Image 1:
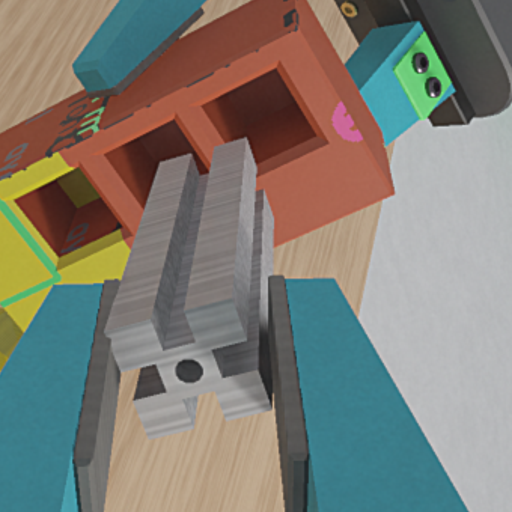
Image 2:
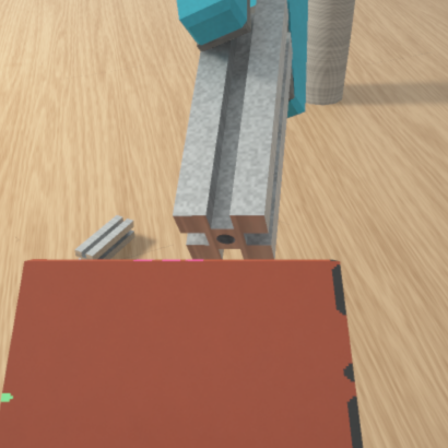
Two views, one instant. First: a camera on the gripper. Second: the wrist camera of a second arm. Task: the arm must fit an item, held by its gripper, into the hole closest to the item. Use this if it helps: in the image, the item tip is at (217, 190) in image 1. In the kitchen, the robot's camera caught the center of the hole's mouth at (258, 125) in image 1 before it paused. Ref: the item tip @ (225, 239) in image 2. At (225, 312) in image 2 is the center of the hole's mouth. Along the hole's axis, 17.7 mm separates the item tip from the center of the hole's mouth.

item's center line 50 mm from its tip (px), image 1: (189, 371)
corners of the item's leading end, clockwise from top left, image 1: (160, 162), (246, 137), (273, 217), (189, 241)
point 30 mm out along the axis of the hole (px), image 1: (254, 217)
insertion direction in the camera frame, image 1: [0.06, -0.43, 0.90]
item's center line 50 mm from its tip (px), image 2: (252, 27)
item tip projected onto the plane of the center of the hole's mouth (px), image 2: (227, 333)
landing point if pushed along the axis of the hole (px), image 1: (223, 139)
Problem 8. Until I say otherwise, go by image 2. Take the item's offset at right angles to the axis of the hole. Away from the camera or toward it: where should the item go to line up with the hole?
Toward it
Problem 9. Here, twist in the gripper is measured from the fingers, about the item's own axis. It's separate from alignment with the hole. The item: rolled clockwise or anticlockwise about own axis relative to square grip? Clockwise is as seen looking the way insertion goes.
anticlockwise
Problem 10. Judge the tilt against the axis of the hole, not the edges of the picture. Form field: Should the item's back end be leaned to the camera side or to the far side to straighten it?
The back end should be leaned 4° to the far side.
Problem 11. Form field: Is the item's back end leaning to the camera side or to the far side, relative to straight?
The back end leans 4° to the camera side.
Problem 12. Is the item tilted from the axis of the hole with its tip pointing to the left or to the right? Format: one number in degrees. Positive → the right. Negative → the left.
-7
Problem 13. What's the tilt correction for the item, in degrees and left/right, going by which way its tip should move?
7° right
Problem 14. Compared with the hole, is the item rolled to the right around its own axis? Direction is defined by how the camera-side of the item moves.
no
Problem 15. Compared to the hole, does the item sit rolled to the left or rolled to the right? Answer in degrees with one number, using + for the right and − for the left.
-12
